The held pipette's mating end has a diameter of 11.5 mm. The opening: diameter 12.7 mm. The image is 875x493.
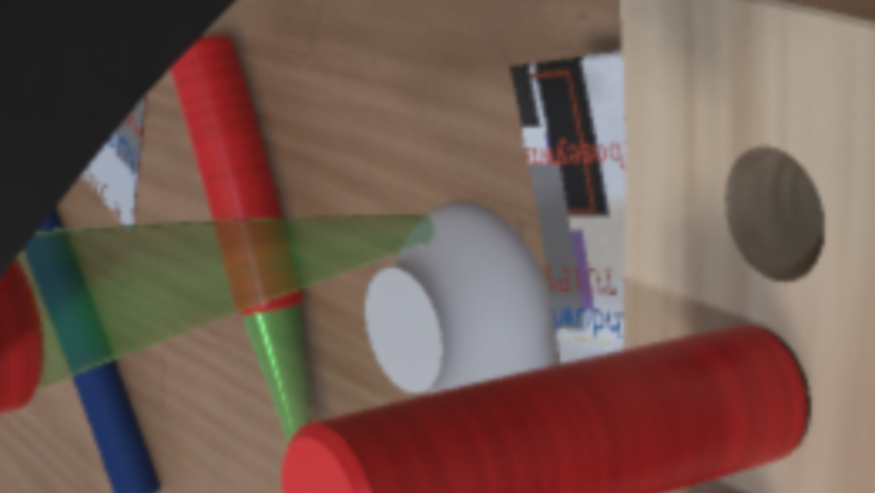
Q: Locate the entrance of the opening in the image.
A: (773, 214)
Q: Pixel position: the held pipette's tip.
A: (425, 228)
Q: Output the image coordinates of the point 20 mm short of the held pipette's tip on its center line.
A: (214, 268)
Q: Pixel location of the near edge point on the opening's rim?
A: (823, 208)
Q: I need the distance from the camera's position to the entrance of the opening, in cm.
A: 15.5 cm
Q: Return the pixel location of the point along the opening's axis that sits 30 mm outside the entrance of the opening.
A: (545, 250)
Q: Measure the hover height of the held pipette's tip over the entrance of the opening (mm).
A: 41 mm
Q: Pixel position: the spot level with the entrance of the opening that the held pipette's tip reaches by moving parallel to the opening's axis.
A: (753, 179)
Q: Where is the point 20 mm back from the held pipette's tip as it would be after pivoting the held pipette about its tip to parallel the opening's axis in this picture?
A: (214, 269)
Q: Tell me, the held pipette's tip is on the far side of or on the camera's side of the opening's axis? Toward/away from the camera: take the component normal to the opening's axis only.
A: Far side
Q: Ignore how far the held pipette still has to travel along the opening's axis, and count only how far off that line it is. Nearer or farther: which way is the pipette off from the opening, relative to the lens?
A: Farther
